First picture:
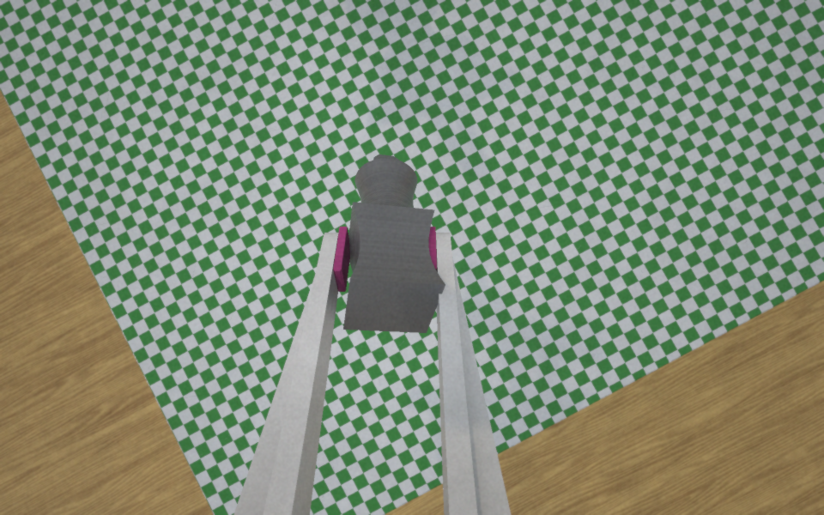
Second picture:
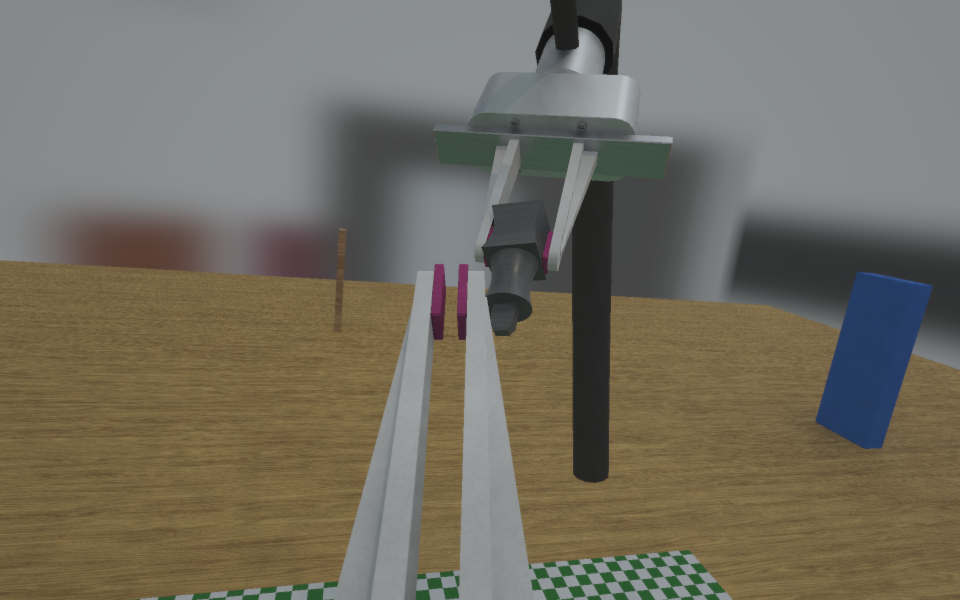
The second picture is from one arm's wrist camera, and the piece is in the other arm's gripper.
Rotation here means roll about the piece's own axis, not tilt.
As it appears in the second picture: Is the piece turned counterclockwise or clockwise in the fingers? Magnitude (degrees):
11° counterclockwise
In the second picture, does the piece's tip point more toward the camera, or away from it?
toward
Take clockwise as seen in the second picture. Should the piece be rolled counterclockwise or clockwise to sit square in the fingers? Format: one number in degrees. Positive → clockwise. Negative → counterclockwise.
+11
